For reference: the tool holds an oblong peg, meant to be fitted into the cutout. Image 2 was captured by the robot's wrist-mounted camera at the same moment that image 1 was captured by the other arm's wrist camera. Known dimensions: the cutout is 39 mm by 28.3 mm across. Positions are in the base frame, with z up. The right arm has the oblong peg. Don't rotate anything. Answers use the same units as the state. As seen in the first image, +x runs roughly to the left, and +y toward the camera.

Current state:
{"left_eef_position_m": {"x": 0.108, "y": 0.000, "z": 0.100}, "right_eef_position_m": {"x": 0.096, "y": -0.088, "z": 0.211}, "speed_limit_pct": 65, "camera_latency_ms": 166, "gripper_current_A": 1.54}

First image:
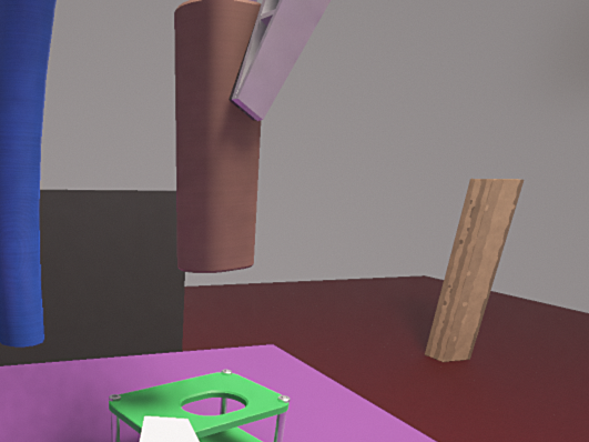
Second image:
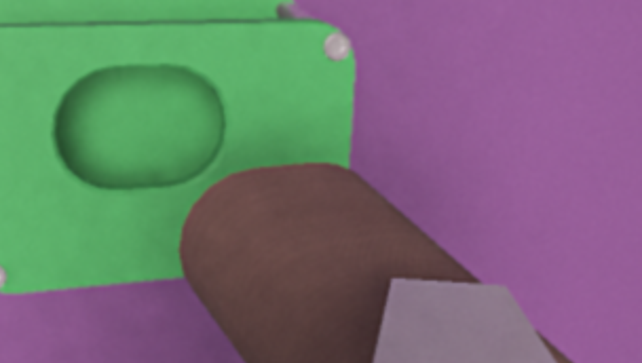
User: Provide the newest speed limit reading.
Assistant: 65%
